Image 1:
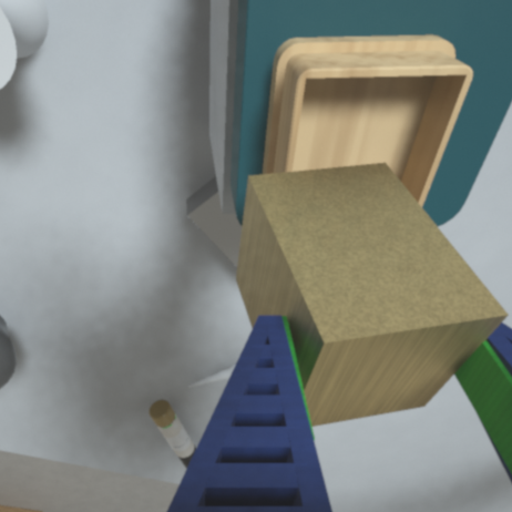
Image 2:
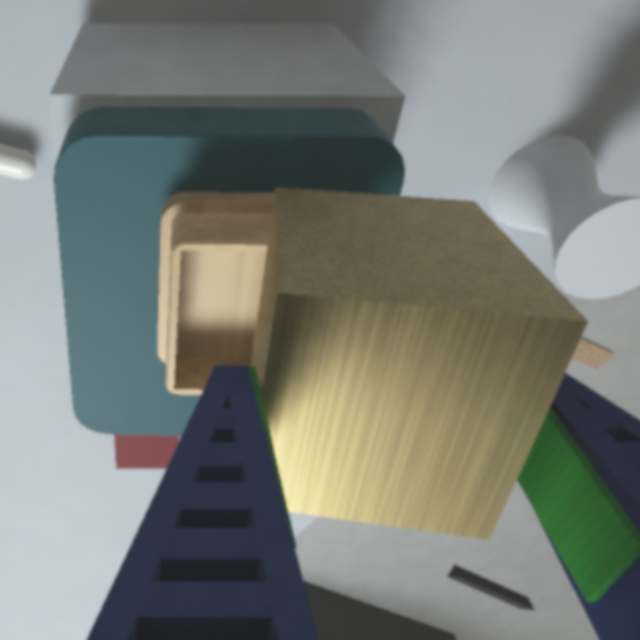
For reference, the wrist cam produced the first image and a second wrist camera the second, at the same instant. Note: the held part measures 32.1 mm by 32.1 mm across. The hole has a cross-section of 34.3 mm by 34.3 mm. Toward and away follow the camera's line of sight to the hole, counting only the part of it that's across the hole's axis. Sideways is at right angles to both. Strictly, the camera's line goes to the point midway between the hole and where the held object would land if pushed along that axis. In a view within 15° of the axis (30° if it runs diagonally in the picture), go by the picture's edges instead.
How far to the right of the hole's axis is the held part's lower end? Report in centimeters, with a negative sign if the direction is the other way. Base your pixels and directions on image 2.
1.86
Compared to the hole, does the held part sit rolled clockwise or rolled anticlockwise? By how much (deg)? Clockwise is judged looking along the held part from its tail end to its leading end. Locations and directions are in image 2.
Clockwise, 1°
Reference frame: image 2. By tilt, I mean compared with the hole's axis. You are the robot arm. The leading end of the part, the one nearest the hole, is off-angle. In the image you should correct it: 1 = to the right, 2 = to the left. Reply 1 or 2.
2
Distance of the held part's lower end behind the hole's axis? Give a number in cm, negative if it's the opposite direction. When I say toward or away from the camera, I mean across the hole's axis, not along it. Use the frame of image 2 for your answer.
-0.77
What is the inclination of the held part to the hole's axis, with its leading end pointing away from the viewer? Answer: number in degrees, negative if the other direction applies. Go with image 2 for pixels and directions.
11
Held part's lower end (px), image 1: (303, 226)
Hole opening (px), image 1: (365, 157)
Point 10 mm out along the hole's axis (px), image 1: (379, 176)
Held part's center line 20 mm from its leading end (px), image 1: (333, 284)
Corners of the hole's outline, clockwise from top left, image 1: (305, 78), (467, 74), (412, 219), (284, 223)
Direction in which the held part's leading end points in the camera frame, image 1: [-0.19, -0.78, 0.59]
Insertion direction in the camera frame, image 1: [-0.04, -0.71, 0.71]
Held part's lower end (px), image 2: (352, 283)
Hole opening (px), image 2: (260, 327)
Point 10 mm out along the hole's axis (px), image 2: (266, 356)
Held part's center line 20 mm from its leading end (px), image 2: (366, 332)
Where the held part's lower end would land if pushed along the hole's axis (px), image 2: (344, 265)
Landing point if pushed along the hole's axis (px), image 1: (297, 213)
